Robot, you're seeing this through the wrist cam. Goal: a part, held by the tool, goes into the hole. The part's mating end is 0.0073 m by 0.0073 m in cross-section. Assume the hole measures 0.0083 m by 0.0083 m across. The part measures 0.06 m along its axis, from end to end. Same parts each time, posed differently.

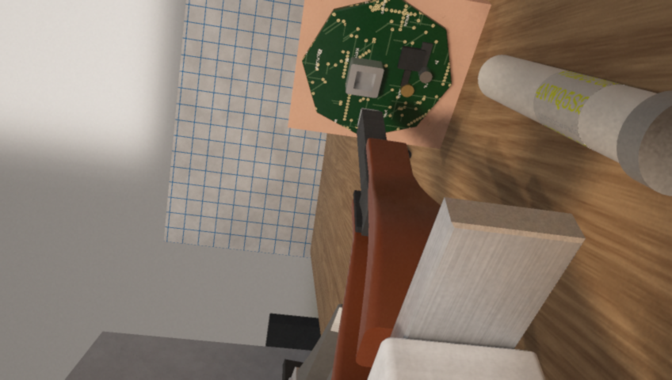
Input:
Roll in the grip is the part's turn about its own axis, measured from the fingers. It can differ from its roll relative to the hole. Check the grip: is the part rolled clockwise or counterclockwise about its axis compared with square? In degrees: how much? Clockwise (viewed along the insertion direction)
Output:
0°

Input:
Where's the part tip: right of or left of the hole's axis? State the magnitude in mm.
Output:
0.0 mm

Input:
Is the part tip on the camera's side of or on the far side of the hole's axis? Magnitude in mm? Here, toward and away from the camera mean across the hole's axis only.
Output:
0.0 mm

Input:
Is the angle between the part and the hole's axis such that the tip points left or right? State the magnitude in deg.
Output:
0°

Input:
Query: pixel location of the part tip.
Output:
(368, 114)

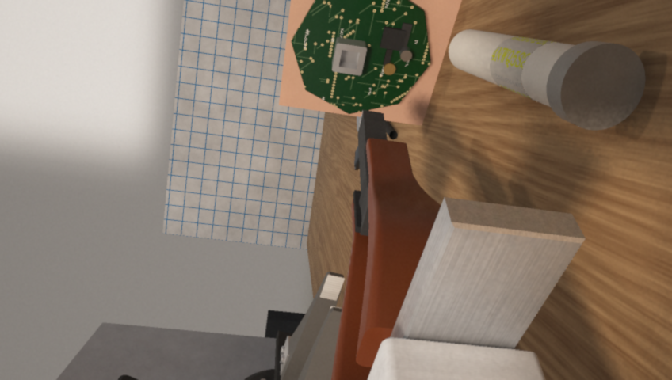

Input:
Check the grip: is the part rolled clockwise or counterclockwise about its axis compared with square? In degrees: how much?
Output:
0°

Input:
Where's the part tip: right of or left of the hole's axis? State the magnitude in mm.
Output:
6.2 mm right

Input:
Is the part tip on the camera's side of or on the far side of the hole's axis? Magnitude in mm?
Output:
1.6 mm to the far side

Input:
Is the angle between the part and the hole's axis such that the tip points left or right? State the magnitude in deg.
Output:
1° right

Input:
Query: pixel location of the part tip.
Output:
(369, 116)

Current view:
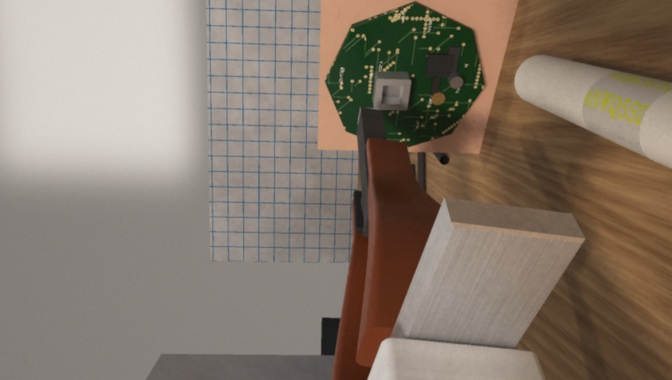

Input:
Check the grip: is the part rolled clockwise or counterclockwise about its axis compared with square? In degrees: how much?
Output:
3° counterclockwise

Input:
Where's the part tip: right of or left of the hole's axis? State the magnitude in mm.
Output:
10.6 mm left

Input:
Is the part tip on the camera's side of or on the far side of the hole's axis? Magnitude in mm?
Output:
2.5 mm to the camera's side

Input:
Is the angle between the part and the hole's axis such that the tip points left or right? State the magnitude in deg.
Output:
0°

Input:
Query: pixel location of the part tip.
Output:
(367, 112)

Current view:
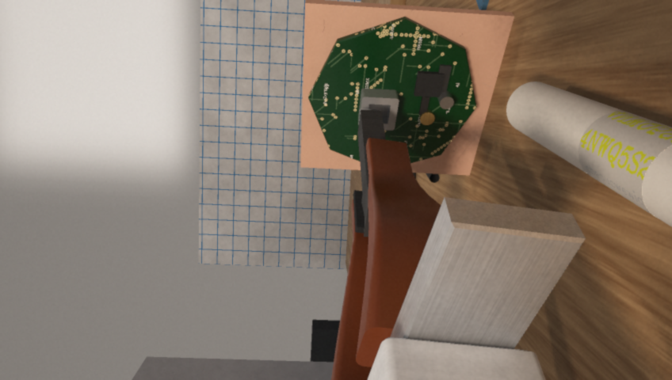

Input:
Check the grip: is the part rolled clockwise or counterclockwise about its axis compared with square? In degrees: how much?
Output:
6° counterclockwise

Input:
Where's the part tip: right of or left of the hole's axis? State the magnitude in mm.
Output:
3.9 mm left

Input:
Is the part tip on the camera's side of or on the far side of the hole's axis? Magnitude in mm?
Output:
0.7 mm to the camera's side

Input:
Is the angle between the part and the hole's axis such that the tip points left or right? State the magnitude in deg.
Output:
0°

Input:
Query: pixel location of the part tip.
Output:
(368, 114)

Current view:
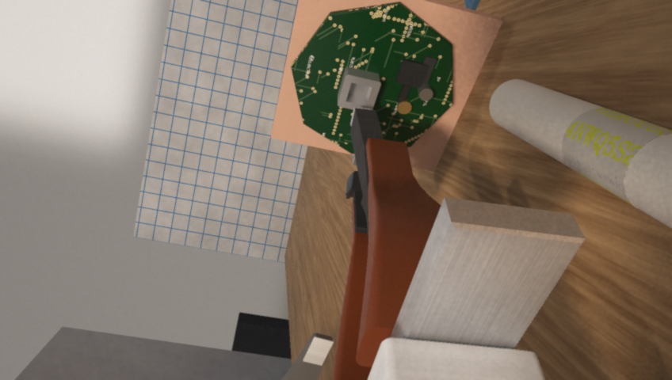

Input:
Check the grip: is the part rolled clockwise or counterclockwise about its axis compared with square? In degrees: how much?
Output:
0°

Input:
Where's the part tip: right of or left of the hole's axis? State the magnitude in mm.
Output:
0.1 mm right

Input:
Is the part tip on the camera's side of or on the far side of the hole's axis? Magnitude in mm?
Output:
5.0 mm to the far side

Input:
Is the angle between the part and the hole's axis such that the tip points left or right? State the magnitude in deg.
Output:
5° left

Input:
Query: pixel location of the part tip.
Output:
(360, 112)

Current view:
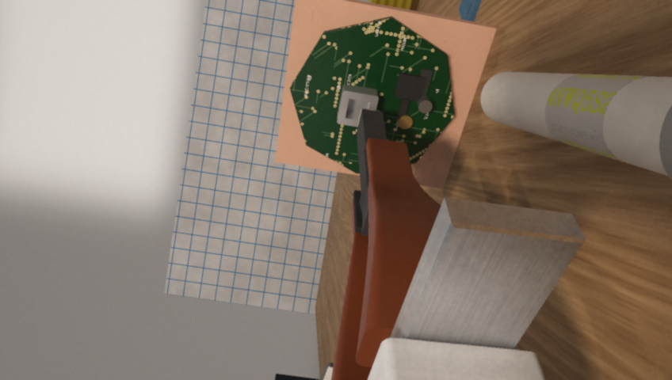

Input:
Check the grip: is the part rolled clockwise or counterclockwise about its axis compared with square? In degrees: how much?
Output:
0°

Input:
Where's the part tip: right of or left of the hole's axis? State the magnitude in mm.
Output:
4.1 mm right

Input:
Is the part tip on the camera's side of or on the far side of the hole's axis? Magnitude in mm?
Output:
1.1 mm to the far side

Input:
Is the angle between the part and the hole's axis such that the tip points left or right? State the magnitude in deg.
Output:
1° left

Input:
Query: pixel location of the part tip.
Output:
(368, 114)

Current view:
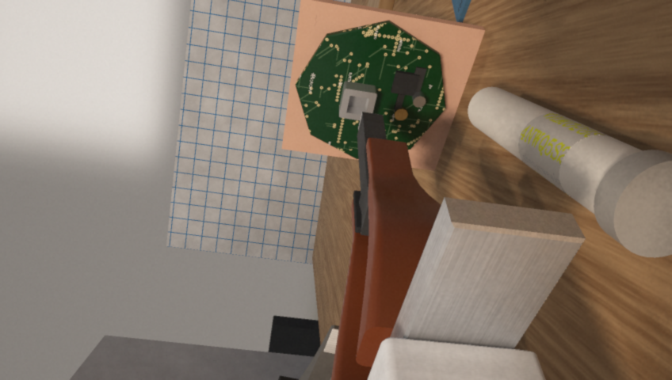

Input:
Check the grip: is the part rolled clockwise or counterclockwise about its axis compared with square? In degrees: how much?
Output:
0°

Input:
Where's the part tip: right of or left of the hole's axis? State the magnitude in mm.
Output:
4.2 mm right

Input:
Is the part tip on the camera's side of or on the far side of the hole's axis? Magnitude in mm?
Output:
5.7 mm to the camera's side

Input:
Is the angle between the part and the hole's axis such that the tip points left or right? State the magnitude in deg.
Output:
0°

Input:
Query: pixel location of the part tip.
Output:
(369, 118)

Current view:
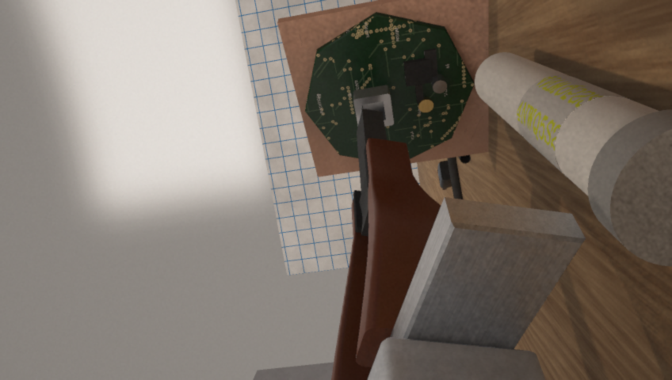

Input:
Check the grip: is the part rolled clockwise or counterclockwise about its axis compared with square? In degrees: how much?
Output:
0°

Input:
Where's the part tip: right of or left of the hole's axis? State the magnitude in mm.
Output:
2.2 mm left

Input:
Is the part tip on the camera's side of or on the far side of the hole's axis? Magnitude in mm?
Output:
0.1 mm to the far side

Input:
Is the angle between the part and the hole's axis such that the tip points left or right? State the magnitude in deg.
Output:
1° left

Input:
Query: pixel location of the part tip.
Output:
(368, 114)
